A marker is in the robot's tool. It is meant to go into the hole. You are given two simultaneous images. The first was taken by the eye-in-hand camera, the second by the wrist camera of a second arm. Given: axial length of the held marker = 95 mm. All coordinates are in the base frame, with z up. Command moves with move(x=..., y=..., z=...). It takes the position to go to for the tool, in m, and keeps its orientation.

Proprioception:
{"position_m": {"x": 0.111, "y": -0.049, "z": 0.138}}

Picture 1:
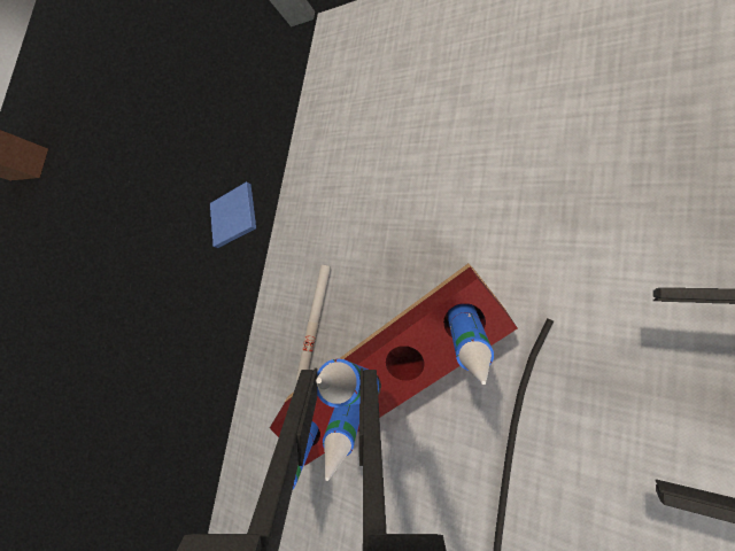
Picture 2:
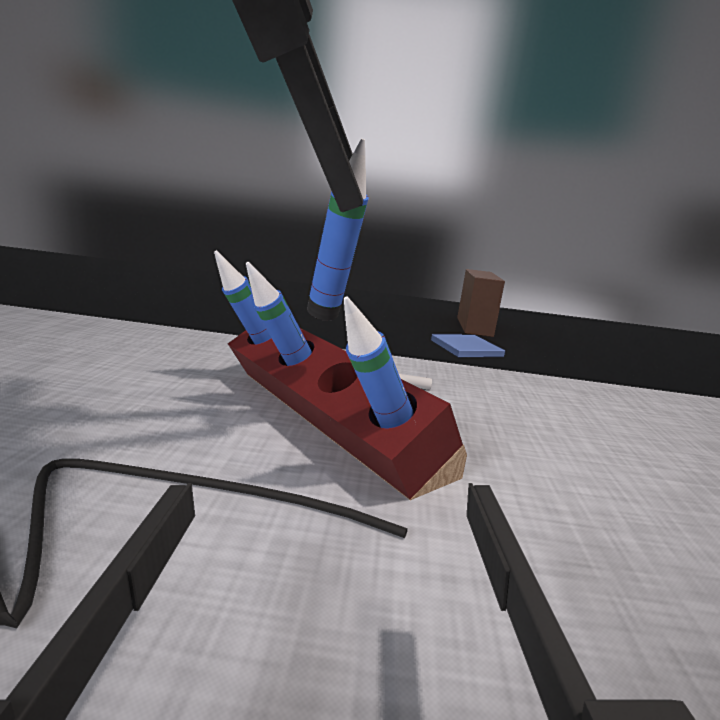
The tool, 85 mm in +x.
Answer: move(x=0.196, y=-0.049, z=0.138)
